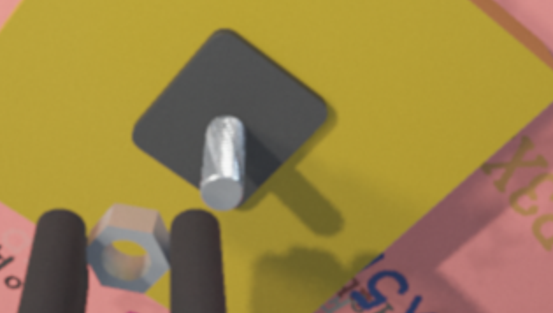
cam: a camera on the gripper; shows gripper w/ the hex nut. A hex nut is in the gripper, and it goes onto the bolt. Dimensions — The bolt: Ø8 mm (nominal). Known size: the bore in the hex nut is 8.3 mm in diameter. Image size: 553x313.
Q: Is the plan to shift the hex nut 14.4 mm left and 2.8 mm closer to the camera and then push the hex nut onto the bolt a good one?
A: Not yet. That move goes the wrong way. Swing the hex nut's back end 3° right, pivoting on its leading end. Shift the hex nut 14.4 mm right and 2.8 mm closer to the camera. Then guide it straight on.
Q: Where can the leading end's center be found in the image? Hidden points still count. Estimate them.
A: [133, 236]
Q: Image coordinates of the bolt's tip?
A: [221, 194]
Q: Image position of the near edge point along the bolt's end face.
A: [224, 176]
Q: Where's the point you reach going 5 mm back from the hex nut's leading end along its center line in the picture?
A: [127, 253]
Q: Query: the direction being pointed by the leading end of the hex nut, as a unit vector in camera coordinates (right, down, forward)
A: [0.11, -0.49, 0.87]
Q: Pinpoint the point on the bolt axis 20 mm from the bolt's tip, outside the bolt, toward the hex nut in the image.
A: [216, 261]
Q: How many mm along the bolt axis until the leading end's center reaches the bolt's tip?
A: 13.0 mm
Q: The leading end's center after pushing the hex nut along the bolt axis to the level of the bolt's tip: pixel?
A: [142, 195]
